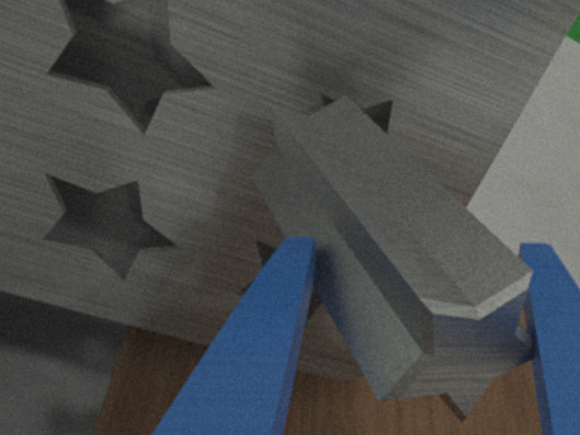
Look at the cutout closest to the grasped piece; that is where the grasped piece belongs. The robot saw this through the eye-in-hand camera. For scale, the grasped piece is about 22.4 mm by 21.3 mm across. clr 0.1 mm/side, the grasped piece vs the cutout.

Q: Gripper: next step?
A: Swing the grasped piece's rear end 23 degrees left and 14 degrees away from the camera, pivoting on its leading end. Shift the grasped piece 8.4 mm right and 3.2 mm away from the camera. Then slide it straight in.
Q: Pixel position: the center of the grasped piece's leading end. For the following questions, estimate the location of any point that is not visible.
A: (309, 148)
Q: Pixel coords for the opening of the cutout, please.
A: (356, 140)
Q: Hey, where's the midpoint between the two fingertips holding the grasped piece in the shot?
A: (417, 249)
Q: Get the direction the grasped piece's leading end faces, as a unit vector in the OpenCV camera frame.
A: [-0.43, -0.54, 0.73]
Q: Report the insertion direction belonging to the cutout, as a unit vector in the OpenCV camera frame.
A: [0.01, -0.68, 0.74]
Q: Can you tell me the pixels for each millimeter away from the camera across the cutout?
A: 4.3
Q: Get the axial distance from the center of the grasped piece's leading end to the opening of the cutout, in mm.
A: 12.4 mm
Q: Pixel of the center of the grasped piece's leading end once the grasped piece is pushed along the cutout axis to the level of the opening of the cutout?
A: (318, 115)
